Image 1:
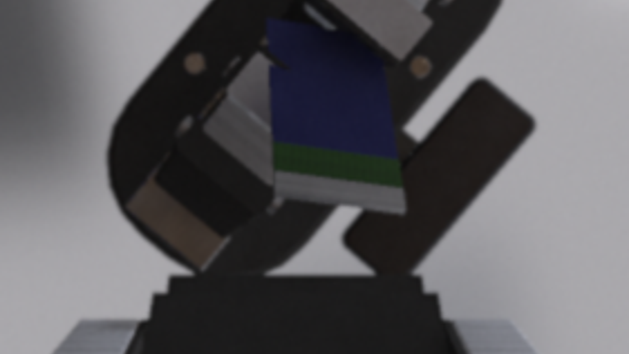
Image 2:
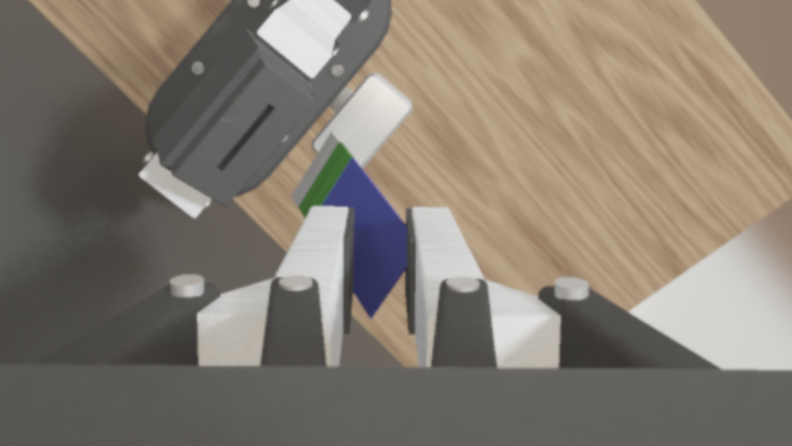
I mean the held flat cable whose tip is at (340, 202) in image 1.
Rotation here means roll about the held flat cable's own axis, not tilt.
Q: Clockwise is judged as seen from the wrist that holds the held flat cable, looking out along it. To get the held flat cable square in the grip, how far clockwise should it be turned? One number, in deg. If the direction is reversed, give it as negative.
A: -36

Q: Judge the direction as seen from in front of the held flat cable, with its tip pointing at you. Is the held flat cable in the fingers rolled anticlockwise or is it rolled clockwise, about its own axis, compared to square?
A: anticlockwise
